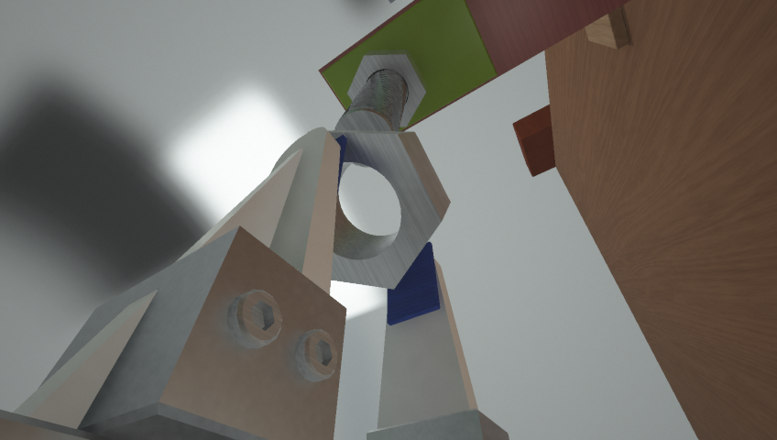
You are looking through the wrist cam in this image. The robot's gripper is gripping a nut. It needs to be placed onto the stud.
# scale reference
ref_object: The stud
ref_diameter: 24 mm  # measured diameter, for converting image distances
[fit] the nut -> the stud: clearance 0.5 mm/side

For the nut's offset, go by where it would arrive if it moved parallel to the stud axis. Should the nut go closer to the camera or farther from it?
Closer
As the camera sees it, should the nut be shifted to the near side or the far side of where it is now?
the near side
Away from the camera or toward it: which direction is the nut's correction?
Toward the camera.
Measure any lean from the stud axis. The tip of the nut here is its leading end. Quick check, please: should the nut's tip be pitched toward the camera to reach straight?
Yes
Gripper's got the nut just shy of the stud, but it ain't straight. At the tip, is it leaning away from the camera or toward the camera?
Away
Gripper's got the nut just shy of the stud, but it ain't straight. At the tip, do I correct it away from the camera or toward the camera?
Toward
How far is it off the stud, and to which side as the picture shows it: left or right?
10 mm to the right
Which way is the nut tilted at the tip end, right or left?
Right
